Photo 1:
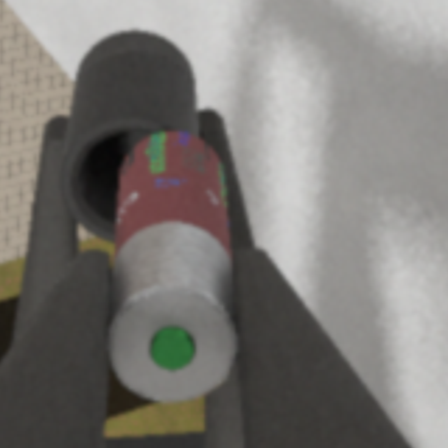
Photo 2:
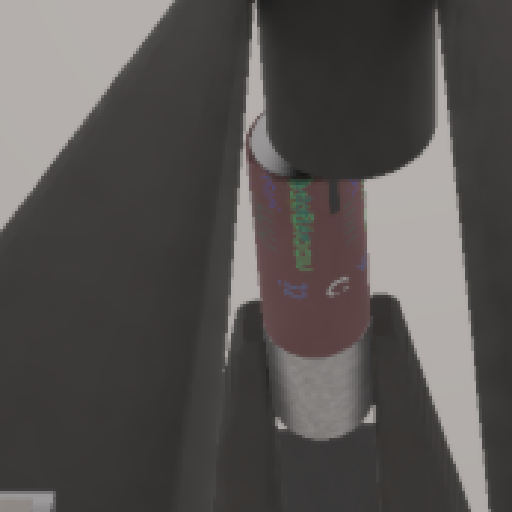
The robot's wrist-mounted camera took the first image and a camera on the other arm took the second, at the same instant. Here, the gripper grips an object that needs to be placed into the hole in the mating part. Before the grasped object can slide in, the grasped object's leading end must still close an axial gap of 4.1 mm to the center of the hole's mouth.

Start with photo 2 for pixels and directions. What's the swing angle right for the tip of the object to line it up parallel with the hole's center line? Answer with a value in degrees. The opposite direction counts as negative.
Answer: 0
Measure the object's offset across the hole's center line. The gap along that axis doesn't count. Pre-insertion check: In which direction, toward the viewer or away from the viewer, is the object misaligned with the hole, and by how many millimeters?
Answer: Away from the viewer, 2 mm
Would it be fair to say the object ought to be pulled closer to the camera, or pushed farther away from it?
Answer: pulled
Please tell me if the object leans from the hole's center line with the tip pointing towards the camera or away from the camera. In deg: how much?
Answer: 3° towards
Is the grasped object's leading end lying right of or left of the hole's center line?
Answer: left
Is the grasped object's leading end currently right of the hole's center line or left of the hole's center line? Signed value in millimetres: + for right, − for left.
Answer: -6
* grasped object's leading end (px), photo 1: (172, 179)
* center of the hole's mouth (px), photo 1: (130, 182)
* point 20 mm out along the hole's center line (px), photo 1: (127, 244)
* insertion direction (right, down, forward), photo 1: [-0.01, -0.41, 0.91]
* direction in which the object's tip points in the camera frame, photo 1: [0.00, -0.37, 0.93]
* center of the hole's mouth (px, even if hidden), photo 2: (351, 122)
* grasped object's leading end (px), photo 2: (303, 138)
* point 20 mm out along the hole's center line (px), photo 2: (357, 243)
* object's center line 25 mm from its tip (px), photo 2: (313, 276)
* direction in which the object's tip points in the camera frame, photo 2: [-0.04, -0.81, -0.58]
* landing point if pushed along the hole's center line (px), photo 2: (301, 112)
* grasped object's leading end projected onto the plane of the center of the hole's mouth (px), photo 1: (172, 167)
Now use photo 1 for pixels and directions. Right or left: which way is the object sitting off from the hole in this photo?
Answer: right
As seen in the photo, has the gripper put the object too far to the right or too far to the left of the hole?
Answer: It has put it too far to the right.
